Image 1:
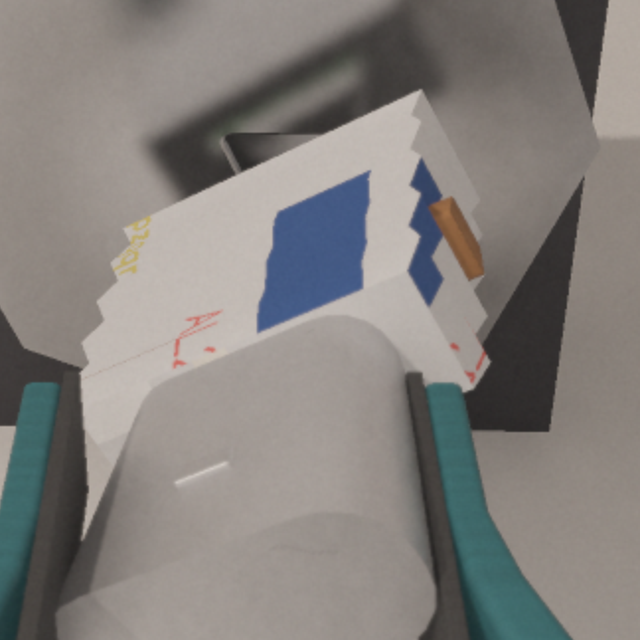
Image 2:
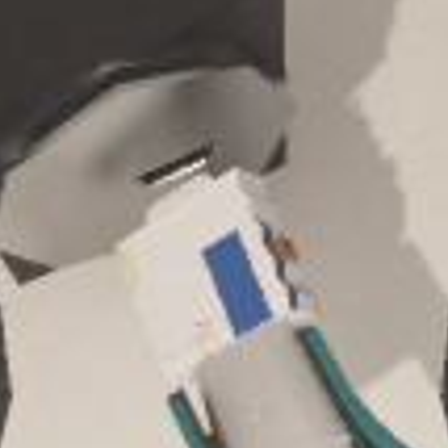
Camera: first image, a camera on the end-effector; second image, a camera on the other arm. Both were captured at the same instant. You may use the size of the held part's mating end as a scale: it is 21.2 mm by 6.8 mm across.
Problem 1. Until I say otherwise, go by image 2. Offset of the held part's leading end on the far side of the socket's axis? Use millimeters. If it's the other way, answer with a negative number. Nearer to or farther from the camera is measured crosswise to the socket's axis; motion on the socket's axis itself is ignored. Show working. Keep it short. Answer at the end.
Image 2: leading end at [181, 192], socket at [177, 167]
Image 1: leading end at [302, 189], socket at [316, 164]
Let g be the gap along the axis, d the offset away from image 2's camera, and s the offset to the right in image 2
s ≈ -1.8 mm
In image 2 it looks 5.8 mm out along the axis: 0.9 g + 0.43 d = 5.8
In image 1 it looks 2.7 mm out along the axis: 0.45 g + 0.89 d - 0.03 s = 2.7
Solving: g = 6.6 mm, d = -0.4 mm
Final answer: -0.4

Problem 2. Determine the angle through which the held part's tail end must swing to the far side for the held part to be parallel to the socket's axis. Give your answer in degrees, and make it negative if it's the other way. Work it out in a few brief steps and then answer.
If it were straight, the held part would be seen about 66° from end-on
It's seen about 65° from end-on
Its tail end leans 66 - 65 = 1° to the near side, so its leading end points to the far side
Final answer: +1

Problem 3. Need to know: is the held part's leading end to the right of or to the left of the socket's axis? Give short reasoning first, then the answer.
Leading end at [181, 192], socket at [177, 167]
Gap along the axis ≈ 6.6 mm
Pushed straight in, it lands at [170, 170]
Its miss has a component of 7.5 px left
Scale that way ≈ 4.19 px/mm
Offset = 7.5 / 4.19 = 1.8 mm
Final answer: left

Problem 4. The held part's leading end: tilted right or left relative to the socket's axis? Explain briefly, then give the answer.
Leading end at [181, 192]
50 mm back along its center line: [257, 383]
If it were straight, that would be at [275, 376]
The difference has a component of 19.5 px left
At about 4.52 px/mm, that's 19.5 / 4.52 = 4.3 mm
Its tail end leans asin(4.3 / 50) = 5° that way, so its leading end points right
Final answer: right

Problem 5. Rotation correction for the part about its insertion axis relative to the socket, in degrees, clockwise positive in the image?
+30

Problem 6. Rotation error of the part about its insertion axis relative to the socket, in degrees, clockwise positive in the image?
-30
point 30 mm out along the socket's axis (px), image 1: [323, 302]
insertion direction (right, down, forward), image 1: [0.02, -0.54, 0.84]
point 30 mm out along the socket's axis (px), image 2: [231, 272]
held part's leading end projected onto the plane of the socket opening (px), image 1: [301, 163]
